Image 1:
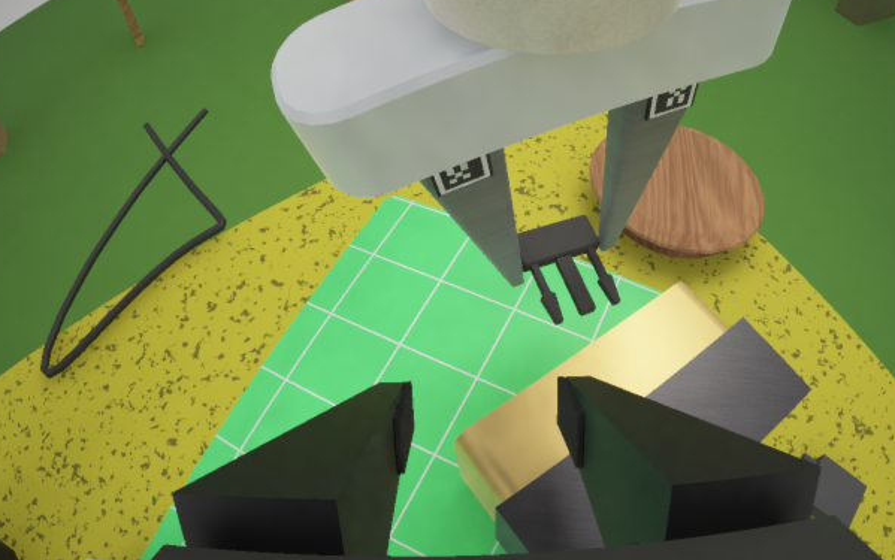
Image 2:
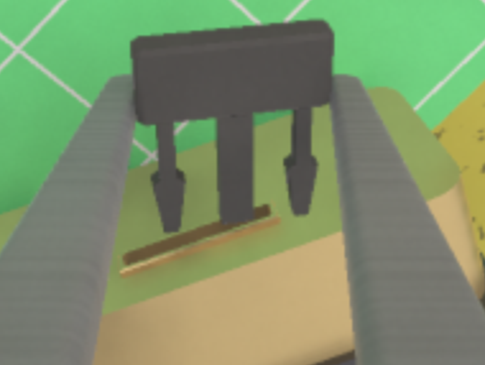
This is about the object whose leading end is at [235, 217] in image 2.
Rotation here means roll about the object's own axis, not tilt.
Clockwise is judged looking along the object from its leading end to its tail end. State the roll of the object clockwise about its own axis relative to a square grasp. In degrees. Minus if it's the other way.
+11
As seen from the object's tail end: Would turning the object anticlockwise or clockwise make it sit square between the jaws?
Clockwise
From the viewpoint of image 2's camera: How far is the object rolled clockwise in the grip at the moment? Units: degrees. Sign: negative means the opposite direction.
-11
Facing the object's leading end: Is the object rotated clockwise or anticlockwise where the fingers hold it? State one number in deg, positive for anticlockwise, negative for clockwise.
-11
